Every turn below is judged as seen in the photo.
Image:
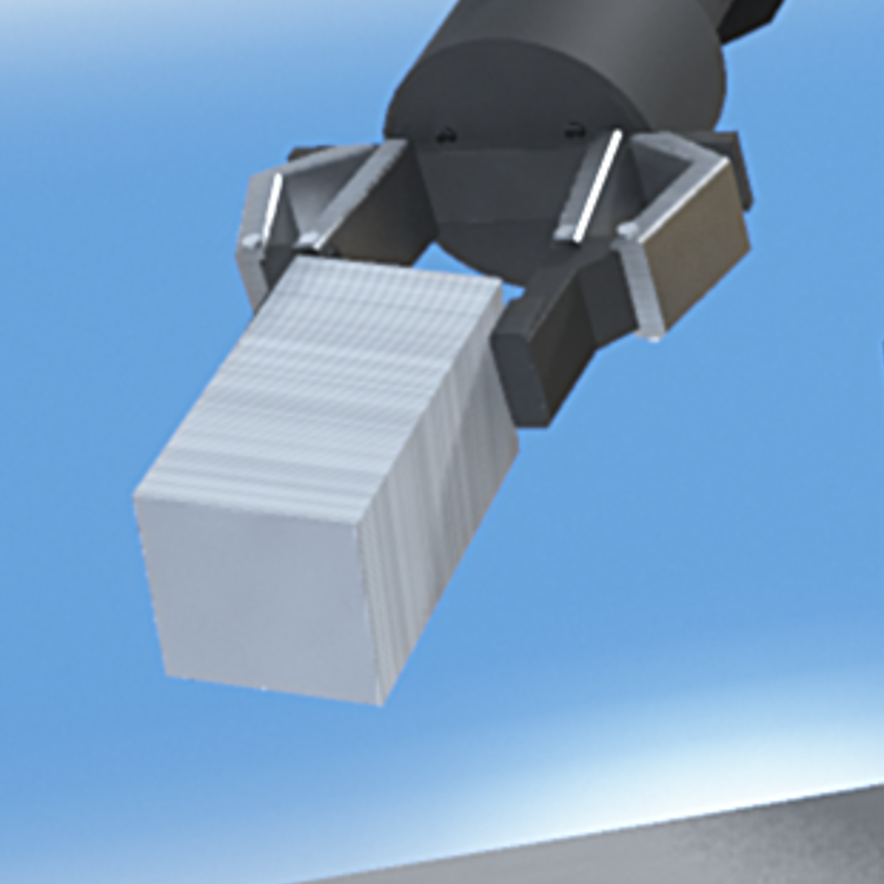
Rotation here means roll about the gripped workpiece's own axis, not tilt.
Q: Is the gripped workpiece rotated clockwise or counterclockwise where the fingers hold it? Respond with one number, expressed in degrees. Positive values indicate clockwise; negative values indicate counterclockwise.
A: 9.3
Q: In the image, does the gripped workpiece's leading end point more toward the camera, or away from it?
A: toward
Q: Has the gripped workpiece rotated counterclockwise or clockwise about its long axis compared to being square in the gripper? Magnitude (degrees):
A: 9.3° clockwise
